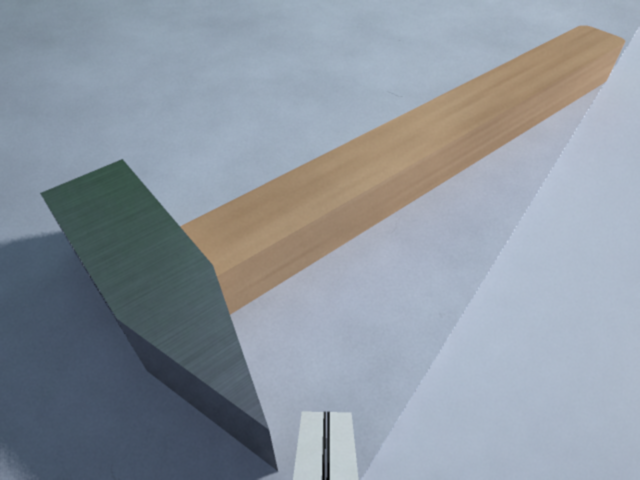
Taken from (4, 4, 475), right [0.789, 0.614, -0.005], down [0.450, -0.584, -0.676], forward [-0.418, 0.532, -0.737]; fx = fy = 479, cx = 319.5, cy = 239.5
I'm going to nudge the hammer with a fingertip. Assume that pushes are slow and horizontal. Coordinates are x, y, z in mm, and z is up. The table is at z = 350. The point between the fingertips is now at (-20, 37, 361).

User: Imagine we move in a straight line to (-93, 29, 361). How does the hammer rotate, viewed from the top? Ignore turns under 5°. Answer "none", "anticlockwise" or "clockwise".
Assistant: clockwise
